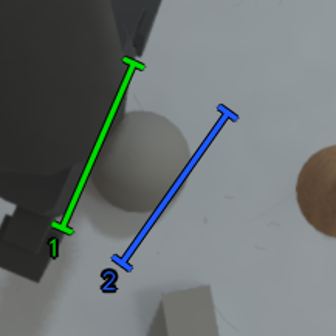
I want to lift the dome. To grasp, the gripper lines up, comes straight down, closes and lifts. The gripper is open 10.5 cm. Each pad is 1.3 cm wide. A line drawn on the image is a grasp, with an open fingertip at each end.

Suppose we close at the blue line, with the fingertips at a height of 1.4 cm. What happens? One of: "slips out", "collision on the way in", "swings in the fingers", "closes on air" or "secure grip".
slips out
